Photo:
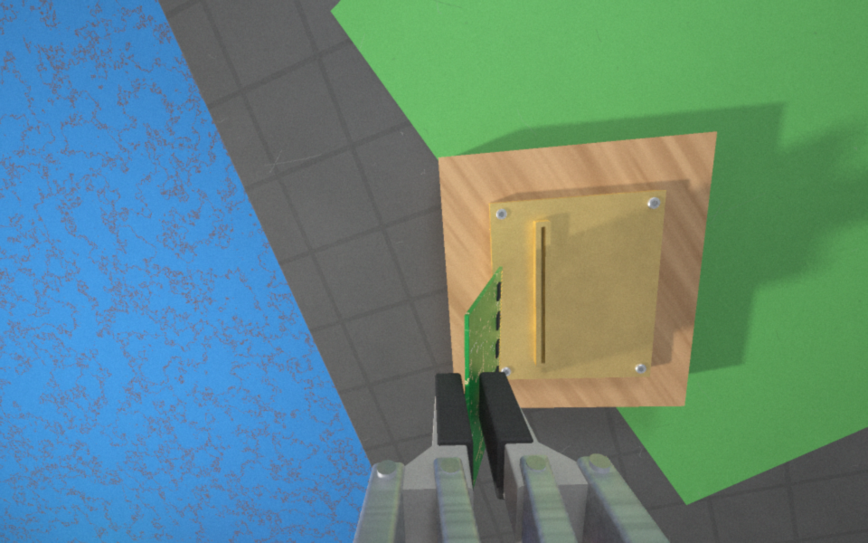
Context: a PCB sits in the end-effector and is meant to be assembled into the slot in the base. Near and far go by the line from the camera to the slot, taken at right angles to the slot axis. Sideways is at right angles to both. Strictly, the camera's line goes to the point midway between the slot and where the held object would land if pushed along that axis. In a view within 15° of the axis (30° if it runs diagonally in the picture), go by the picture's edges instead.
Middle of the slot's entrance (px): [543, 298]
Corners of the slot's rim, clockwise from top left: [540, 229], [545, 228], [545, 361], [541, 361]
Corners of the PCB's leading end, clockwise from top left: [499, 269], [502, 269], [499, 397], [496, 396]
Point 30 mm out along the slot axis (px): [558, 321]
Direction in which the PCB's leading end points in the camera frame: [0.35, -0.26, 0.90]
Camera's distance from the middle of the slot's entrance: 18.5 cm
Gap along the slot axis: 10.0 mm
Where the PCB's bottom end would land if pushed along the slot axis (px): [497, 328]
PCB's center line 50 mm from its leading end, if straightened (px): [512, 395]

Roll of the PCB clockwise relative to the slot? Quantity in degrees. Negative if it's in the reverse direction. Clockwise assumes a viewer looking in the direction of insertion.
3

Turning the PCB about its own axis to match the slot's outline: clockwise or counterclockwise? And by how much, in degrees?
Counterclockwise, 3°

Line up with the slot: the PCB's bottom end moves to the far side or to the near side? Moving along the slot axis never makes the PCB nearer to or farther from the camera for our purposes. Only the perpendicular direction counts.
Near side
